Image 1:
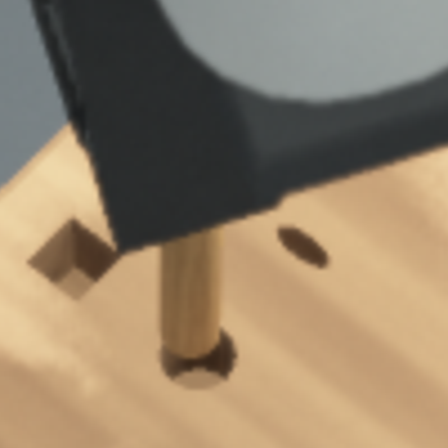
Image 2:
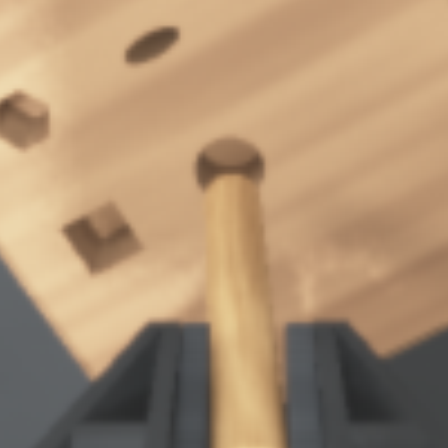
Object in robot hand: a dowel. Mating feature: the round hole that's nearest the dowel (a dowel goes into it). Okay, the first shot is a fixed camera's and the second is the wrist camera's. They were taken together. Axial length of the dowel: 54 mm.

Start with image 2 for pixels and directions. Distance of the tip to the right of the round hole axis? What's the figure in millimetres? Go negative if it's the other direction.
+0.4
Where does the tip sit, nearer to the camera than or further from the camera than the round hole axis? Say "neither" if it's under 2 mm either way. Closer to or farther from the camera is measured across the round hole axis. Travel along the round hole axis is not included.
neither
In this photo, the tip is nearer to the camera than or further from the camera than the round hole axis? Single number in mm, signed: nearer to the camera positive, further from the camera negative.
-0.9
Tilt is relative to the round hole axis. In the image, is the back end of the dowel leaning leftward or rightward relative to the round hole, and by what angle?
Rightward, 2°
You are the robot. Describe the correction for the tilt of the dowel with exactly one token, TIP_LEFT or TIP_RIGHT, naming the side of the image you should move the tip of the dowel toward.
TIP_RIGHT
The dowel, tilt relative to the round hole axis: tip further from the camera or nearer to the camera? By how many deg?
0°
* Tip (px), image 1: (190, 330)
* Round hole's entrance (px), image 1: (197, 355)
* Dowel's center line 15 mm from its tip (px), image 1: (191, 262)
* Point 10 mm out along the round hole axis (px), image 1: (197, 308)
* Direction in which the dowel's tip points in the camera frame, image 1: [-0.03, 0.54, 0.84]
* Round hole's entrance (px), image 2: (229, 169)
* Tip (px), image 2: (232, 200)
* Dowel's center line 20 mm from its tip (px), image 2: (238, 281)
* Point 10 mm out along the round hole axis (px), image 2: (228, 205)
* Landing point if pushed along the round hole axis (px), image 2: (233, 177)
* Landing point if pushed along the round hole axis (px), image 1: (190, 360)
